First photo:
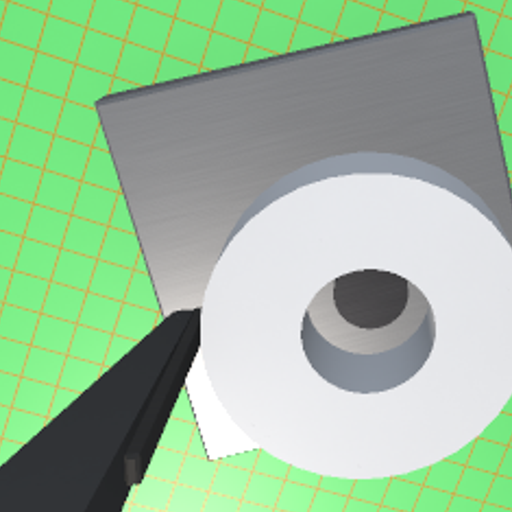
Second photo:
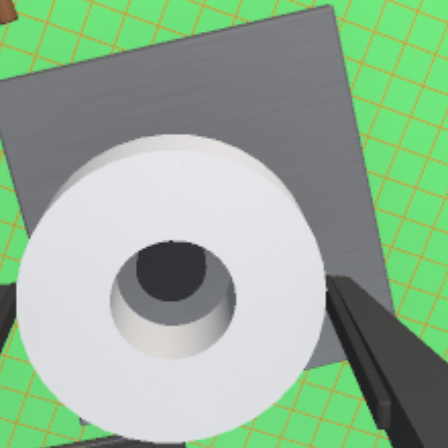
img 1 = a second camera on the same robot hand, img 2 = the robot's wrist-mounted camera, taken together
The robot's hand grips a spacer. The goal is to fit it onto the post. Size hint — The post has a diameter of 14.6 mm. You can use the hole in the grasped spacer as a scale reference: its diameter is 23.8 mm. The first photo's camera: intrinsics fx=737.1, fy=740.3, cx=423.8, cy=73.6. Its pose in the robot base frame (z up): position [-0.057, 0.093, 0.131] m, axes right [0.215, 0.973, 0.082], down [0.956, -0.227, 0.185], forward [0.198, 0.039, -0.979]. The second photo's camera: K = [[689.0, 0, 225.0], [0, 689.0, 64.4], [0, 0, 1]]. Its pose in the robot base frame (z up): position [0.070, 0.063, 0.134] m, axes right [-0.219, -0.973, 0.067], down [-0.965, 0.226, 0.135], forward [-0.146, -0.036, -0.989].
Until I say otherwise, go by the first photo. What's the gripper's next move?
It's lined up and straight, so guide it straight on.
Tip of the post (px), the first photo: [371, 294]
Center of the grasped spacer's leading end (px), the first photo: [368, 297]
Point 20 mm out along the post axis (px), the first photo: [372, 351]
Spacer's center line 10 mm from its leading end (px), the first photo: [368, 324]
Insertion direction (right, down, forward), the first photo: [-0.08, -0.18, 0.98]
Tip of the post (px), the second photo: [171, 268]
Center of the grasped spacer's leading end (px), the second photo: [173, 271]
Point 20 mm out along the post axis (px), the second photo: [170, 316]
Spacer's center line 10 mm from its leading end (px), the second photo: [173, 294]
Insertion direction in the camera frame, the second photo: [-0.07, -0.13, 0.99]
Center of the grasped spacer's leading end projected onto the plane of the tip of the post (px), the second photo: [173, 268]
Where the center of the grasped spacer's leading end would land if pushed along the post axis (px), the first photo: [368, 294]
